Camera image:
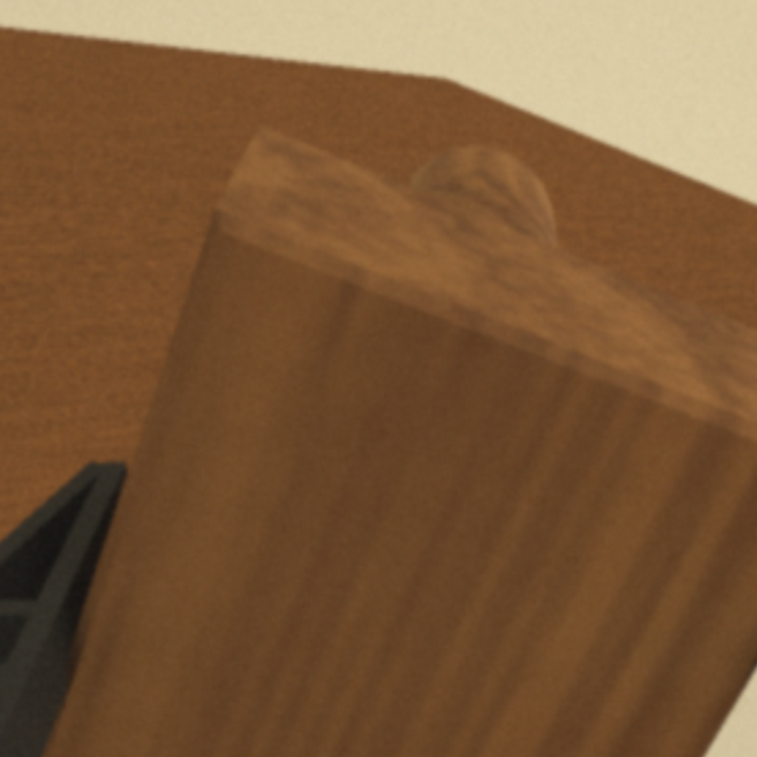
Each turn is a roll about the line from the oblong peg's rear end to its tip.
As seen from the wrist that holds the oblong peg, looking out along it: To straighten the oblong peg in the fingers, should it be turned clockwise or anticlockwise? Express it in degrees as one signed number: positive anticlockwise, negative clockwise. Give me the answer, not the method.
+21
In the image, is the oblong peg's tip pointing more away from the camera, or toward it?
Away
